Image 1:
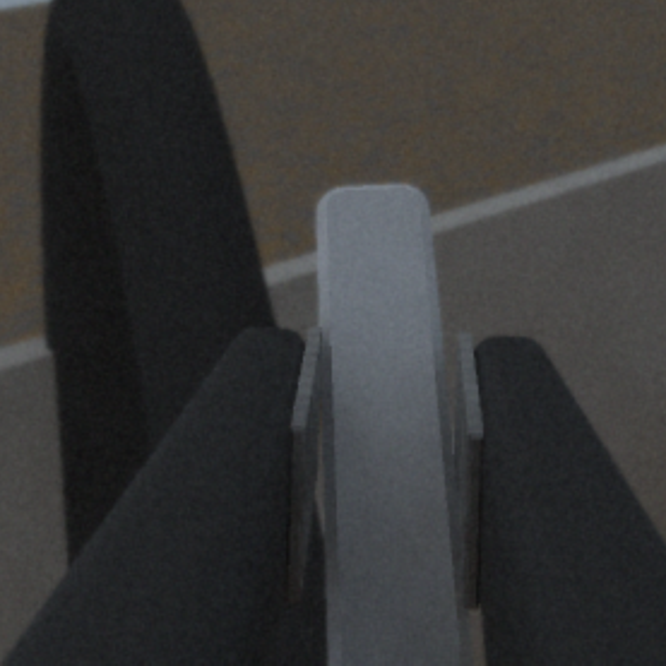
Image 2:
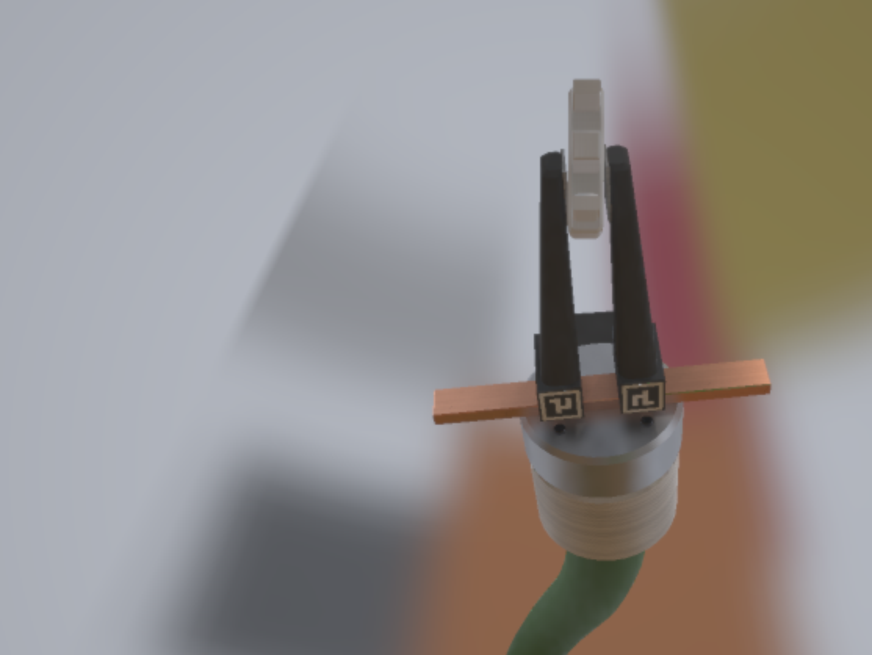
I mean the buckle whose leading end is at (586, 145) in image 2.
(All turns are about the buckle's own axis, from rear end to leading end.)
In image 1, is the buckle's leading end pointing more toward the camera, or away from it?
Away
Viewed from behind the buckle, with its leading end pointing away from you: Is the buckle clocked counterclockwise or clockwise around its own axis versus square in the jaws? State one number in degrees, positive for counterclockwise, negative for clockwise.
6
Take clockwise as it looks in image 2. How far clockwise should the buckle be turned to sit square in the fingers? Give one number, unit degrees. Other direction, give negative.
-6
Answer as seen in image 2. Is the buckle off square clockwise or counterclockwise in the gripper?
Clockwise
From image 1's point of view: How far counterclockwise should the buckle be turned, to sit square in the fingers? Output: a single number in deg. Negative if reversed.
-6
